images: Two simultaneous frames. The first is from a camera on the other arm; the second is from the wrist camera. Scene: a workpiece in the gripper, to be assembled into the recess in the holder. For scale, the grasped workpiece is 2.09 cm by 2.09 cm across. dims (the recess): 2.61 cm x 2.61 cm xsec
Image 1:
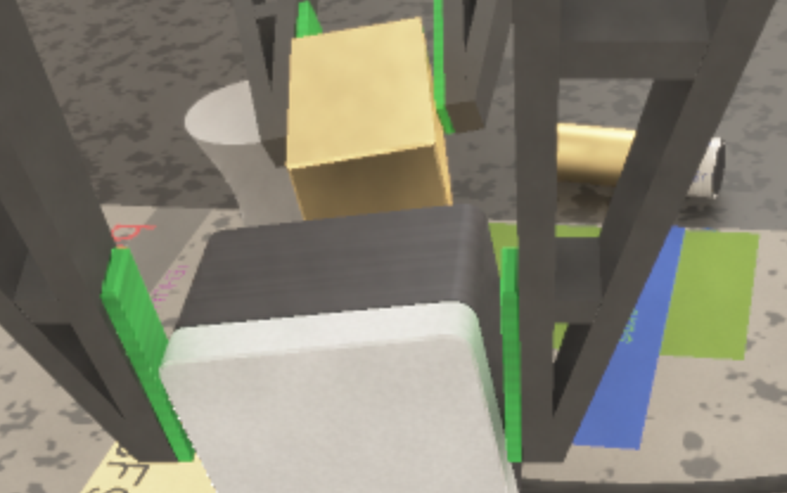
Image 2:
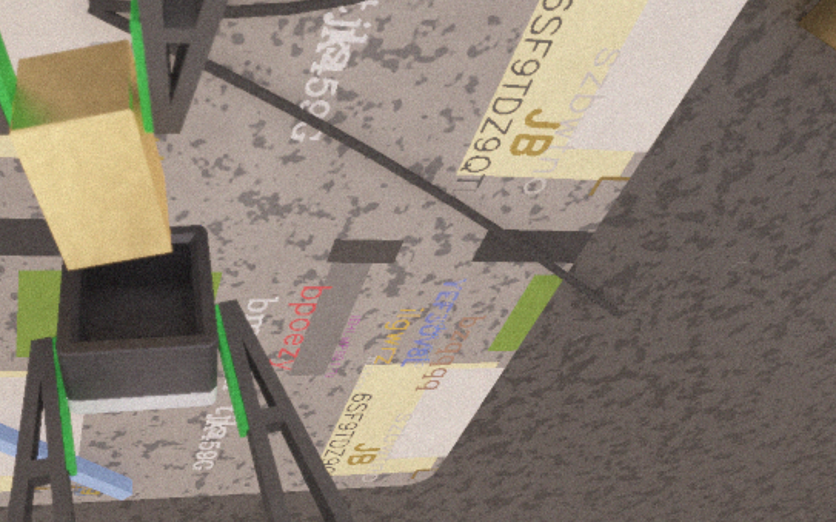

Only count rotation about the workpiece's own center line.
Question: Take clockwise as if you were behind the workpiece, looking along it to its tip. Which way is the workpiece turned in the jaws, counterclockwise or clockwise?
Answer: counterclockwise
